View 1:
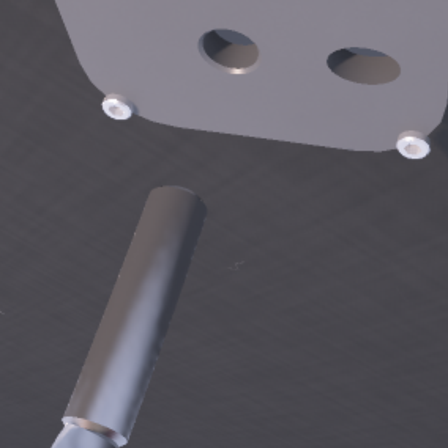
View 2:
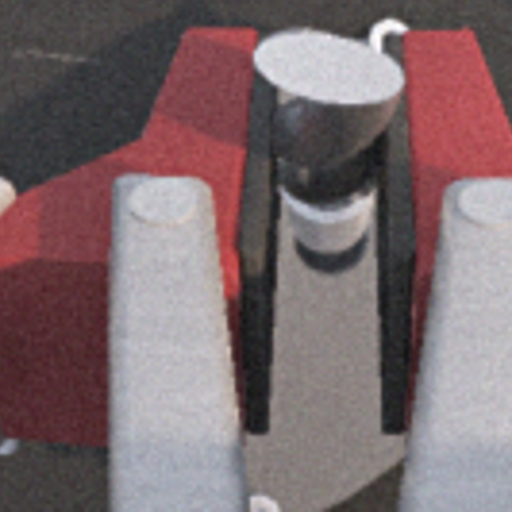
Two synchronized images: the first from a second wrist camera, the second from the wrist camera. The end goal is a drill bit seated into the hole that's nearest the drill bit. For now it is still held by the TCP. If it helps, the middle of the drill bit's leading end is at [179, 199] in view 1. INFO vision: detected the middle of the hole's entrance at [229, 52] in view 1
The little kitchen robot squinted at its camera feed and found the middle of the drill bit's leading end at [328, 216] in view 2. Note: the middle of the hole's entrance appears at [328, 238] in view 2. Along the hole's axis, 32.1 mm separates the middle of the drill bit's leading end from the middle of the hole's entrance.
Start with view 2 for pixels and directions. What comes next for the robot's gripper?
It's lined up and straight, so push it straight in.
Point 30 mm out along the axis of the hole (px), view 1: [183, 188]
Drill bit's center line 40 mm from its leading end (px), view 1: [94, 431]
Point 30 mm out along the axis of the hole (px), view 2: [329, 218]
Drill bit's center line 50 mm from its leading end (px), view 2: [328, 160]
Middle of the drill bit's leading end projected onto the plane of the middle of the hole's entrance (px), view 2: [328, 238]
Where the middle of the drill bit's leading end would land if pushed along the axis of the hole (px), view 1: [229, 52]
